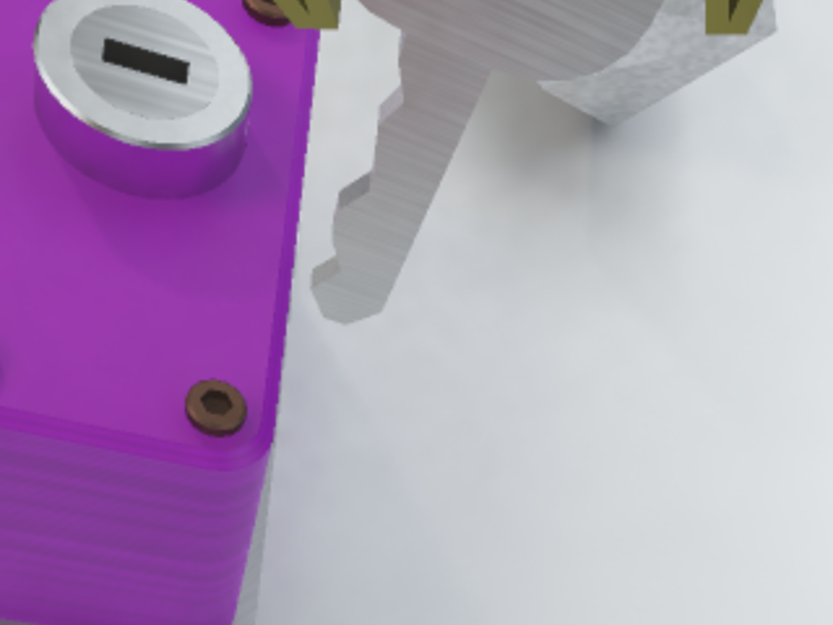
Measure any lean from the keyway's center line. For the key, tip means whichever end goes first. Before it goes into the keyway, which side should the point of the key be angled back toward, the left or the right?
It should be angled back toward the right.
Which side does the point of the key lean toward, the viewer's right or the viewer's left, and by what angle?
The viewer's left, 7°
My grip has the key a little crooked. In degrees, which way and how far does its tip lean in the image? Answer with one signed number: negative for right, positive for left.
7°
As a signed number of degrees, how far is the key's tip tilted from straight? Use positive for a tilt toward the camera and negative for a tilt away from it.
+7°
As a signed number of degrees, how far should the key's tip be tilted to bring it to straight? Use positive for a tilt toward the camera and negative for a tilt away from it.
-7°
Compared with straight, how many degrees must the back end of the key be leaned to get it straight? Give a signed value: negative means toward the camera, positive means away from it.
-7°
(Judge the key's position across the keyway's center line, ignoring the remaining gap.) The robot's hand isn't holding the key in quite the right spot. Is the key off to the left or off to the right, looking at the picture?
It's off to the right.
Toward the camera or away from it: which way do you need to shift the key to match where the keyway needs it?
Away
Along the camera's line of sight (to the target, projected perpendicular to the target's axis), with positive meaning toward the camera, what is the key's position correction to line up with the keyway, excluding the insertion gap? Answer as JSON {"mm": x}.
{"mm": -22.9}
